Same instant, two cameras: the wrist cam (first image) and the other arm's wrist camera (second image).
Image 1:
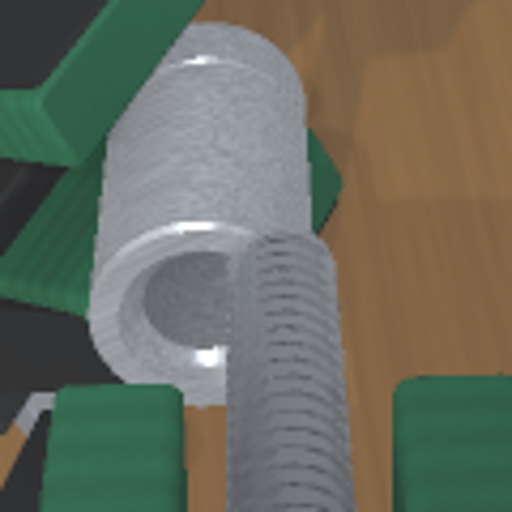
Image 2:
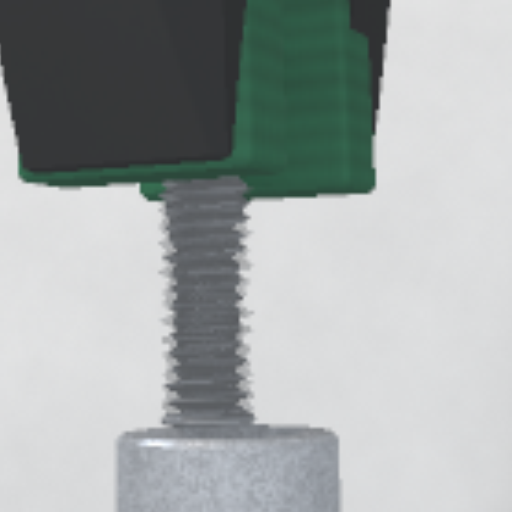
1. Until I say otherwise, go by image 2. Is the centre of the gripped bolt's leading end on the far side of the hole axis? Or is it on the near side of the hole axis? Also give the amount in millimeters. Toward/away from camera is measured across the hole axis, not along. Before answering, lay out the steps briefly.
Image 2: tip at [208, 423], hole at [227, 432]
Image 1: tip at [281, 268], hole at [202, 320]
Let g be the gap along the axis, d the offset away from image 2's camera, and s the offset to the right in image 2
s ≈ -1.5 mm
In image 2 it looks 0.7 mm out along the axis: 1.0 g + 0.07 d = 0.7
In image 1 it looks 5.5 mm across the axis (right is positive): 0.87 d + 0.49 s = 5.5
Solving: g = 0.2 mm, d = 7.2 mm
Answer: 7.2 mm to the far side

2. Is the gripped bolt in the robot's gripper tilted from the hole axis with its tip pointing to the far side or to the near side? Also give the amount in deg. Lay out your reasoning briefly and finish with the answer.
If it were straight, the gripped bolt would be seen about 86° from end-on
It's seen about 86° from end-on
Its tail end leans 86 - 86 = 0°
Answer: 0°

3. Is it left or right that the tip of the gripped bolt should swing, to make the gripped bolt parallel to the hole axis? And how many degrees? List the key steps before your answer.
Tip at [208, 423]
10 mm back along its center line: [206, 296]
If it were straight, that would be at [206, 296]
The difference has a component of 0.0 px right
At about 12.04 px/mm, that's 0.0 / 12.04 = 0.0 mm
Its tail end leans asin(0.0 / 10) = 0° that way
Answer: 0°

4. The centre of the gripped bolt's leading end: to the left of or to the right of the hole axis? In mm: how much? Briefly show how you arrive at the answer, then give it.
Tip at [208, 423], hole at [227, 432]
Gap along the axis ≈ 0.2 mm
Pushed straight in, it lands at [208, 425]
Its miss has a component of 19.1 px left
Scale that way ≈ 12.78 px/mm
Offset = 19.1 / 12.78 = 1.5 mm
Answer: 1.5 mm left
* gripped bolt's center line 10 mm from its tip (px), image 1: [285, 384]
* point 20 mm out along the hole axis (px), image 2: [222, 167]
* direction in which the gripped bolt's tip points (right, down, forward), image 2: [0.01, 0.96, -0.30]
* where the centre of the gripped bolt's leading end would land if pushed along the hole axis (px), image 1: [281, 266]
